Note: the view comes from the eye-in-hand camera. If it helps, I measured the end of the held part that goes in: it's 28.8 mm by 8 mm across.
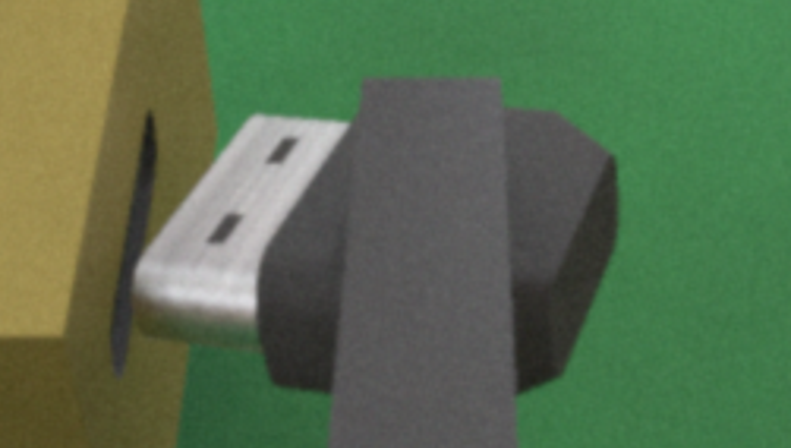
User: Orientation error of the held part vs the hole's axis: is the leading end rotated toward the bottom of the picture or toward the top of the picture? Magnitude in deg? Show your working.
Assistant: Leading end at [204, 220]
30 mm back along its center line: [527, 255]
If it were straight, that would be at [540, 221]
The difference has a component of 33.2 px toward the bottom of the picture
At about 11.56 px/mm, that's 33.2 / 11.56 = 2.9 mm
Its back end leans asin(2.9 / 30) = 6° that way, so its leading end points toward the top of the picture
Final answer: Up, 6°
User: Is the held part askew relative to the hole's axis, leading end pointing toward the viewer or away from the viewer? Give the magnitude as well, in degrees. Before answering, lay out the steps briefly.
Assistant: If it were straight, the held part would be seen about 82° from end-on
It's seen about 65° from end-on
Its back end leans 82 - 65 = 17° toward the viewer, so its leading end points away from the viewer
Final answer: Away, 17°
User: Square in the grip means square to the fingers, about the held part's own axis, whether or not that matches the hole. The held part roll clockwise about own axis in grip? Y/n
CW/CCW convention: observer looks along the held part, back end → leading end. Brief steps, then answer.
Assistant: Across its leading end, its midline runs from [197, 182] to [211, 257]
Square in the fingers, that would run from [193, 189] to [215, 250]
So it's rolled about 14° clockwise
Final answer: Yes
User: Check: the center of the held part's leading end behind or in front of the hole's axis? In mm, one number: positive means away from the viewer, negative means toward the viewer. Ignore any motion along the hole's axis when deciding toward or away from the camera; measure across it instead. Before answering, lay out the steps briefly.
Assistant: Leading end at [204, 220], hole at [135, 238]
Gap along the axis ≈ 7.1 mm
Pushed straight in, it lands at [124, 220]
Its miss has a component of 11.3 px toward the viewer
Scale that way ≈ 1.99 px/mm
Offset = 11.3 / 1.99 = 5.7 mm
Final answer: -5.7
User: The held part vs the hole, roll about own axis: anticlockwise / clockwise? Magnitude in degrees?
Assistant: Clockwise, 15°
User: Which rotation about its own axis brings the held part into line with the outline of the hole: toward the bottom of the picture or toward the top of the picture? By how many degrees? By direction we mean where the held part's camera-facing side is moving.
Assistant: Down, 15°
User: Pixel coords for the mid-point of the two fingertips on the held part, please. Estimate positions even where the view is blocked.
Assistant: [433, 209]
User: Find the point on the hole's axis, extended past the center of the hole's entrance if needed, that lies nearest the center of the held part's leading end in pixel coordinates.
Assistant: [212, 238]
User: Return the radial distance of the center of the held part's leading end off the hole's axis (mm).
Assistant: 5.9 mm
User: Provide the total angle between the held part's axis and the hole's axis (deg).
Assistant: 18°
